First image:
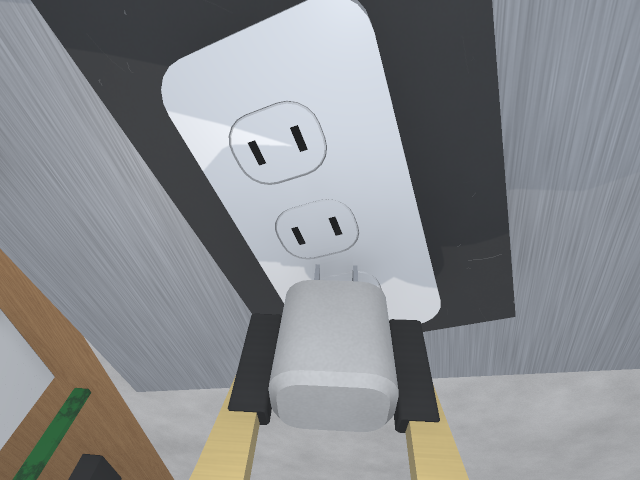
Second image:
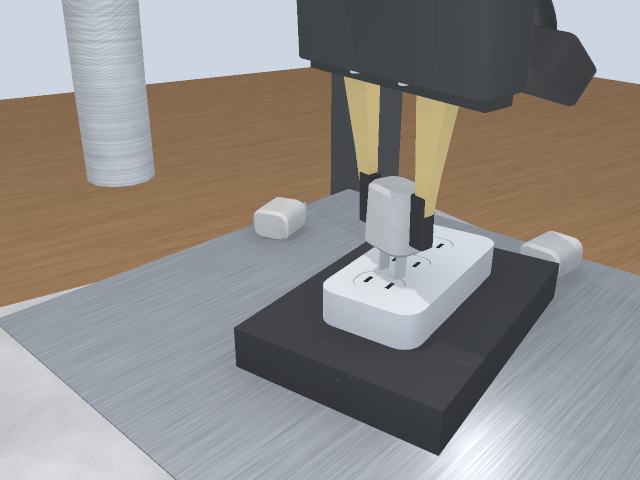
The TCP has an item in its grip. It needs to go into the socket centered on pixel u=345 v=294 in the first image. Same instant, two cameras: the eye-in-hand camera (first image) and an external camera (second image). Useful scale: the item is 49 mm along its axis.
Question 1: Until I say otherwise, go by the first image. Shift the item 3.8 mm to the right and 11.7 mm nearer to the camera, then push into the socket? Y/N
No. That move goes the wrong way. Twist the item 20 deg anticlockwise, as seen from its tail end. Shift the item 3.8 mm to the right and 11.7 mm further from the camera. Then slide it straight in.
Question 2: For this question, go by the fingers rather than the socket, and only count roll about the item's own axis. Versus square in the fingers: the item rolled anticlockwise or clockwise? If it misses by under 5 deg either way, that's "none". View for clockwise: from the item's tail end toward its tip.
none
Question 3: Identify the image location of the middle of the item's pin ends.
(336, 271)
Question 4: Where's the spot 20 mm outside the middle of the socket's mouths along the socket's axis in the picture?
(344, 340)
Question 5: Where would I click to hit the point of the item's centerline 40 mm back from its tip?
(333, 374)
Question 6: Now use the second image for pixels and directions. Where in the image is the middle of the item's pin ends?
(391, 273)
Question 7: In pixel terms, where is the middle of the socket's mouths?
(378, 282)
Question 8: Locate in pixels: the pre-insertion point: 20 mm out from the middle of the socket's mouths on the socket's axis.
(380, 247)
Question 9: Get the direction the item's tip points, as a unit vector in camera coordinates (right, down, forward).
[-0.04, 0.91, 0.40]
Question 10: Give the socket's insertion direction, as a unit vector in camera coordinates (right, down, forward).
[0.00, 0.91, 0.40]
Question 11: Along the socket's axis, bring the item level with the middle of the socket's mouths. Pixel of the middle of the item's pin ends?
(391, 273)
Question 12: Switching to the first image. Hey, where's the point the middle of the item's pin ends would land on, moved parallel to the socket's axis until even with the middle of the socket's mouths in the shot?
(336, 270)
